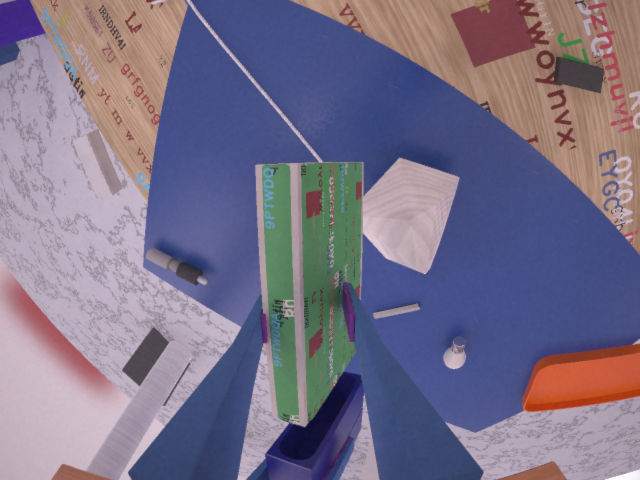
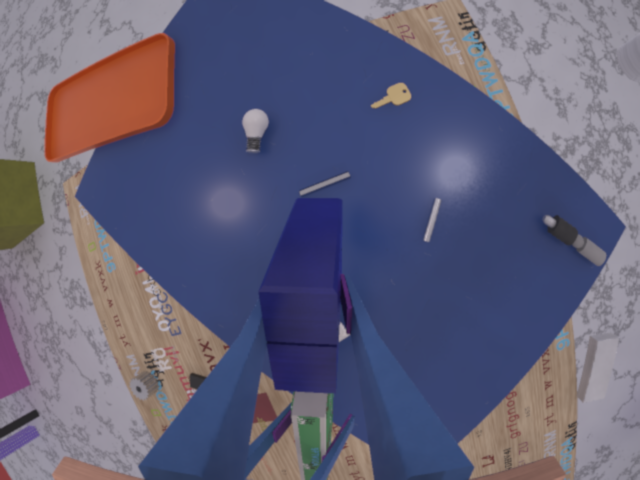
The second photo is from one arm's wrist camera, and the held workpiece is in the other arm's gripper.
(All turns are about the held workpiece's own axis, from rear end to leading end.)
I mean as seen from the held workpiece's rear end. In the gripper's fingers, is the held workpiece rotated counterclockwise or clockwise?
clockwise

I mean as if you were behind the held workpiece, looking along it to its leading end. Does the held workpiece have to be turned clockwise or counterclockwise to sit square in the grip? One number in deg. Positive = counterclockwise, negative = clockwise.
25
